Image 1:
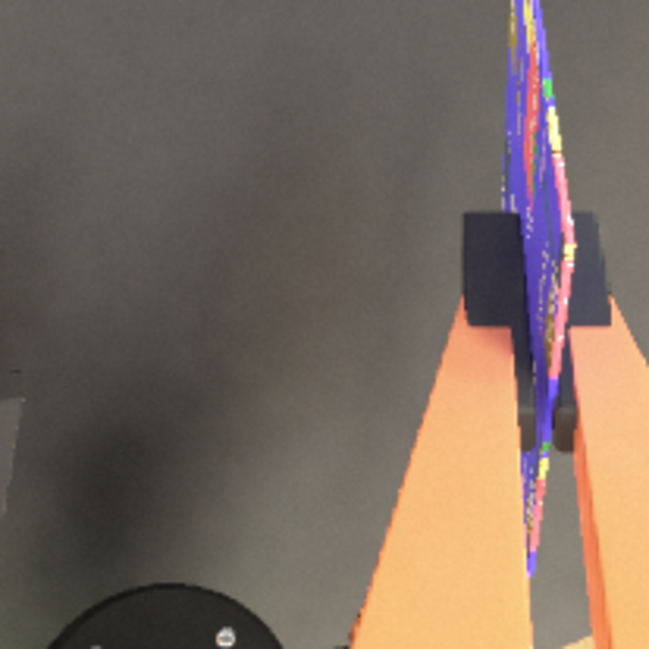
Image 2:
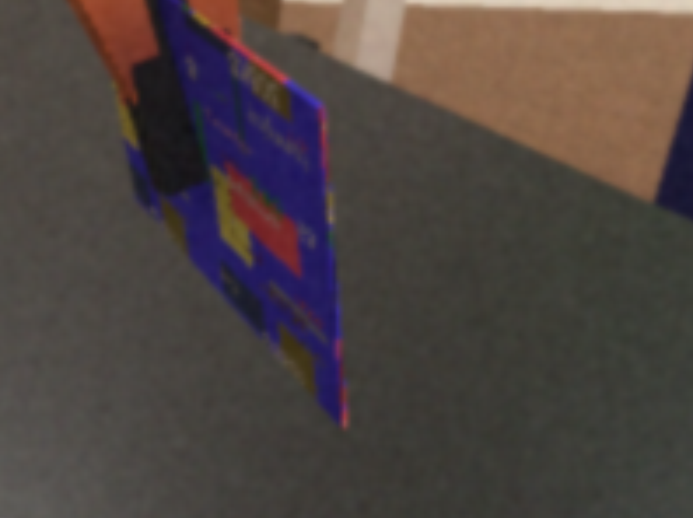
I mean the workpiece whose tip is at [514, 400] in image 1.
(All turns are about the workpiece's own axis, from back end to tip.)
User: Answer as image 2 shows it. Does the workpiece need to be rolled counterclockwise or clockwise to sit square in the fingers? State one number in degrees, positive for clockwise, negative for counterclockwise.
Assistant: -3
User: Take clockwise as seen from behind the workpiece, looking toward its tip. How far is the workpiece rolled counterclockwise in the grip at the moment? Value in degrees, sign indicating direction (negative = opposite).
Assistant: 3
